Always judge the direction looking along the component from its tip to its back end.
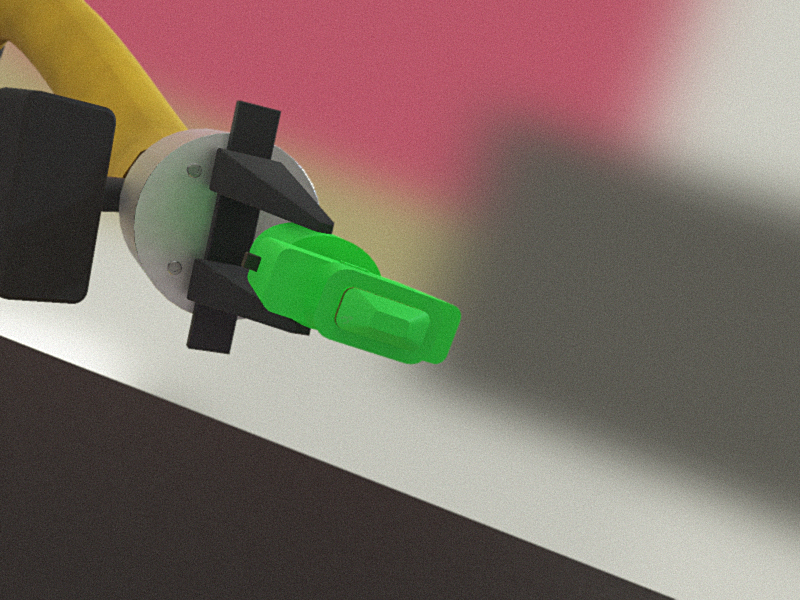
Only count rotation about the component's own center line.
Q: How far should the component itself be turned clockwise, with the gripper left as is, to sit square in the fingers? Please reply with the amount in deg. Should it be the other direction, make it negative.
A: -8

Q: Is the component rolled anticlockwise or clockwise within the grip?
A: clockwise
